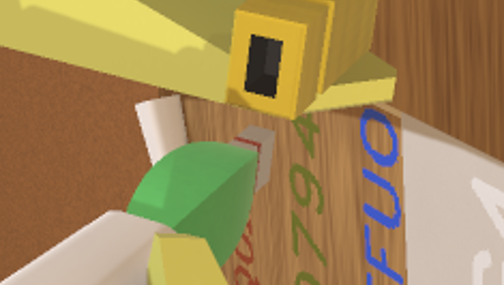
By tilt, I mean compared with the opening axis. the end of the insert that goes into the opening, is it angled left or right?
right

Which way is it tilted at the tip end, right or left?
right

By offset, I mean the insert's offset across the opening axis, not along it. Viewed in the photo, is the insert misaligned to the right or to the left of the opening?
Right

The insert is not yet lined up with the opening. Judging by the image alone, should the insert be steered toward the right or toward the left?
Toward the left

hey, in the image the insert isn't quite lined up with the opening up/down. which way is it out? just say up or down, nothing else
down
